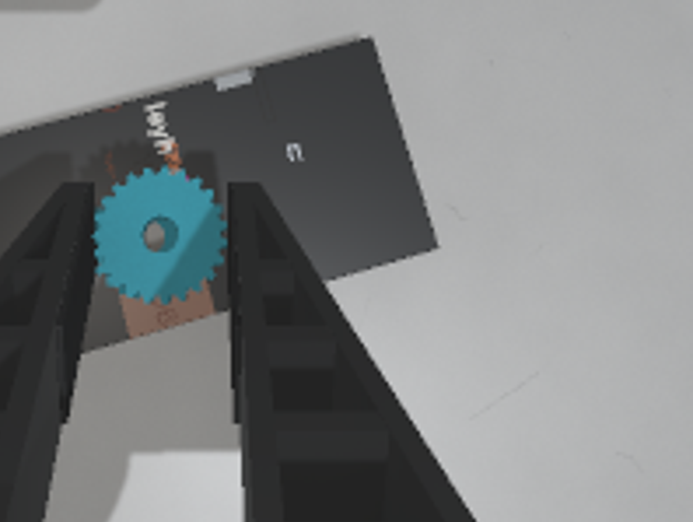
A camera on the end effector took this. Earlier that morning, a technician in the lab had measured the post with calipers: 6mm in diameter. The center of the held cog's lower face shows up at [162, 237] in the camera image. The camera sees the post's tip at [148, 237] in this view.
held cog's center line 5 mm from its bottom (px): [161, 235]
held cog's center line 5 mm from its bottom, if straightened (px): [162, 236]

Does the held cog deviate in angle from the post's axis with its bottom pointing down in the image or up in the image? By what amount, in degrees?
2 degrees down

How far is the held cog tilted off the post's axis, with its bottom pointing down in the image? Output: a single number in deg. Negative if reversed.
2
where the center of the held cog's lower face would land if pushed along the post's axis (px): [162, 237]
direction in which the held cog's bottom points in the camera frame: [0.00, 0.24, 0.97]

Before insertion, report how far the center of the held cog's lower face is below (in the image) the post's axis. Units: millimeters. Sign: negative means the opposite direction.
0.0
